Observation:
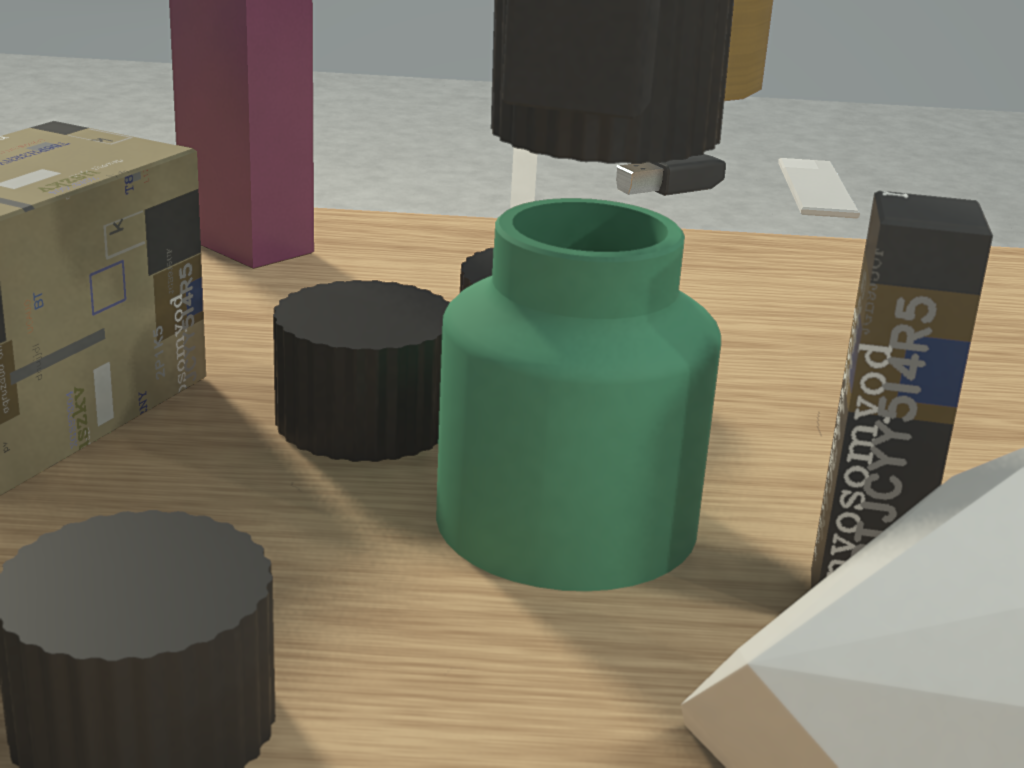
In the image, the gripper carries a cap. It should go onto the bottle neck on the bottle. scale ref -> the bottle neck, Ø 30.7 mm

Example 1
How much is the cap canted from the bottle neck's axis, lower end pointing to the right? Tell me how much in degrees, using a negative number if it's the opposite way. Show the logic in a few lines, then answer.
Lower end at (605, 132)
10 mm back along its center line: (609, 67)
If it were straight, that would be at (610, 67)
The difference has a component of 1.4 px to the left
At about 6.59 px/mm, that's 1.4 / 6.59 = 0.2 mm
Its top leans asin(0.2 / 10) = 1° that way, so its lower end points to the right
Final answer: 1
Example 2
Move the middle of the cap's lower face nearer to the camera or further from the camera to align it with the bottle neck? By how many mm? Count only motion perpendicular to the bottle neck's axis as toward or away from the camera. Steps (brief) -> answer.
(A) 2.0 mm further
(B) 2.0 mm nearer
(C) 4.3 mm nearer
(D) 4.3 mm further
Lower end at (605, 132), bottle neck at (590, 225)
Gap along the axis ≈ 15.9 mm
Pushed straight on, it lands at (597, 230)
Its miss has a component of 3.9 px nearer to the camera
Scale that way ≈ 1.96 px/mm
Offset = 3.9 / 1.96 = 2.0 mm
Final answer: A
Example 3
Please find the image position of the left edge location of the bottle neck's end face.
(499, 218)
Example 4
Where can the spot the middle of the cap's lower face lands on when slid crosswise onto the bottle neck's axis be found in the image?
(597, 128)
